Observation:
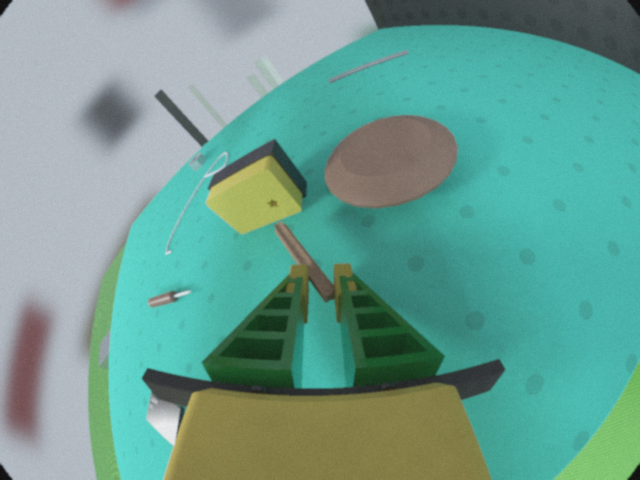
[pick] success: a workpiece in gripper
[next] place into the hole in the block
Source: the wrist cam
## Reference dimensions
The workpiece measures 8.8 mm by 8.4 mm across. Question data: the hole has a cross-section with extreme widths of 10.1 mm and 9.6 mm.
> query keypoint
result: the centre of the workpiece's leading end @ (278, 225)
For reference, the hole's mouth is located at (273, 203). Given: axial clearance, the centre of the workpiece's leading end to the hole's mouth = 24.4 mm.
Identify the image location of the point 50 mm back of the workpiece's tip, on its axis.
(315, 275)

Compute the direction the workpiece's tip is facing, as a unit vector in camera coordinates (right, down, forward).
[-0.50, -0.56, 0.67]

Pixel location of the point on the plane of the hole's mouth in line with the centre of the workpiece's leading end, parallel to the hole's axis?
(282, 200)

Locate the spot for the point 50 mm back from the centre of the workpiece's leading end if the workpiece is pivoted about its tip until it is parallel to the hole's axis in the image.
(272, 295)

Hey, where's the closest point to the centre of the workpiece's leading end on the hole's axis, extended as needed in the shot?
(269, 229)

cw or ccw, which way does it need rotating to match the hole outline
ccw

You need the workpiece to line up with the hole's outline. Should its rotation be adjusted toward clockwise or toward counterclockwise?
It should be adjusted toward counterclockwise.

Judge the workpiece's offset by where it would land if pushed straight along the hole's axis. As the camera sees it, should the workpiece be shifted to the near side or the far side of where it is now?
the far side

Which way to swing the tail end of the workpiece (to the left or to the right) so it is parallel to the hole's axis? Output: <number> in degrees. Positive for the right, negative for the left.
-25

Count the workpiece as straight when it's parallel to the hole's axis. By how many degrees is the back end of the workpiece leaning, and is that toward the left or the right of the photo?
25°, toward the right.

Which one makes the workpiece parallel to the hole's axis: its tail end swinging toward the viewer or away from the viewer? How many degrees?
away, 20°
